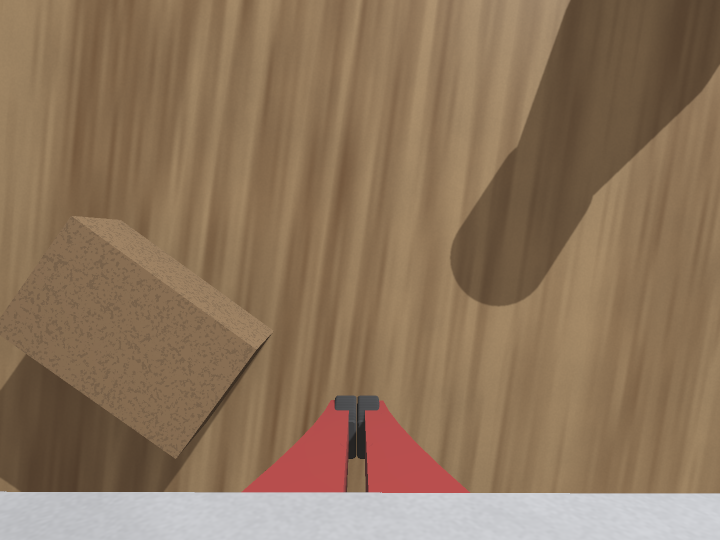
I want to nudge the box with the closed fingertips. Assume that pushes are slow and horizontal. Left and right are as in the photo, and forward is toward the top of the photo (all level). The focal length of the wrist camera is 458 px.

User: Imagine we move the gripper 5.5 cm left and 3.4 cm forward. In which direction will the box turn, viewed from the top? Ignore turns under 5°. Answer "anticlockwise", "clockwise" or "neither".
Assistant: anticlockwise

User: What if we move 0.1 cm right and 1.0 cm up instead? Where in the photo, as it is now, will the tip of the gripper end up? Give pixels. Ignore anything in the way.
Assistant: (360, 423)

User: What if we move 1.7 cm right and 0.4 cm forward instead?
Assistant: (406, 401)

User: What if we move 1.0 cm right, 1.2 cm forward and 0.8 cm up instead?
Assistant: (386, 384)
